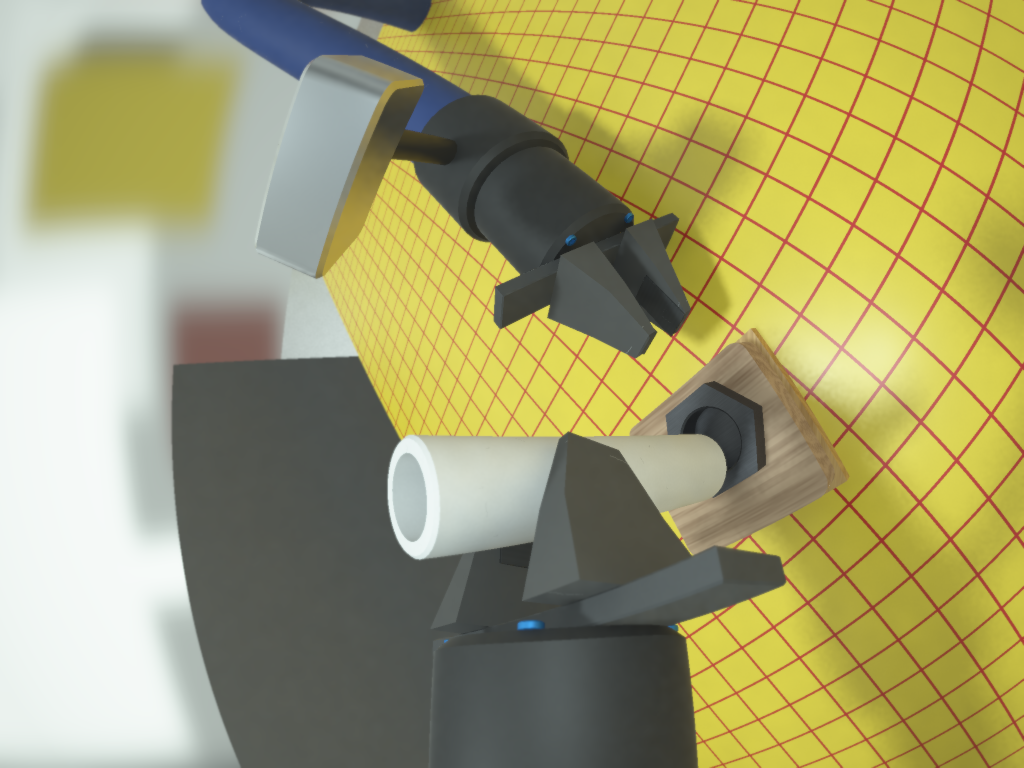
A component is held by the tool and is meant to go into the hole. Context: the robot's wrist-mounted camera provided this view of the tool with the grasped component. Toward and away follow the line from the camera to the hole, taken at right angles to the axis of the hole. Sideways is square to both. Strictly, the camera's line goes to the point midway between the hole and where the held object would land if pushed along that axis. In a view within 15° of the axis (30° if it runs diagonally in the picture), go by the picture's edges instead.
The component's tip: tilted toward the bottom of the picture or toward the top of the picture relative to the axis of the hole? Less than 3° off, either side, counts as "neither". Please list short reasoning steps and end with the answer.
Tip at (696, 468)
50 mm back along its center line: (622, 478)
If it were straight, that would be at (622, 505)
The difference has a component of 24.1 px toward the top of the picture
At about 2.98 px/mm, that's 24.1 / 2.98 = 8.1 mm
Its rear end leans asin(8.1 / 50) = 9° that way, so its tip points toward the bottom of the picture
Final answer: Down
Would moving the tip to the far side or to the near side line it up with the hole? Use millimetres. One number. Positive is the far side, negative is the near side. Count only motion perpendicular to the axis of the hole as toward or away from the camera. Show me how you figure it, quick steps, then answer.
Tip at (696, 468), hole at (709, 442)
Gap along the axis ≈ 11.3 mm
Pushed straight in, it lands at (708, 461)
Its miss has a component of 9.3 px to the far side
Scale that way ≈ 1.95 px/mm
Offset = 9.3 / 1.95 = 4.8 mm
Final answer: -4.8
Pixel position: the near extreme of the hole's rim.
(736, 427)
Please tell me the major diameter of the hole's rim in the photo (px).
67 px
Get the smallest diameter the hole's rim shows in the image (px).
57 px
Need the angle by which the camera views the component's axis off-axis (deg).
29°
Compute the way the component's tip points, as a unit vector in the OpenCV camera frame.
[0.80, 0.08, 0.59]
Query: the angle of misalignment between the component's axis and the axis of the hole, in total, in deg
10°
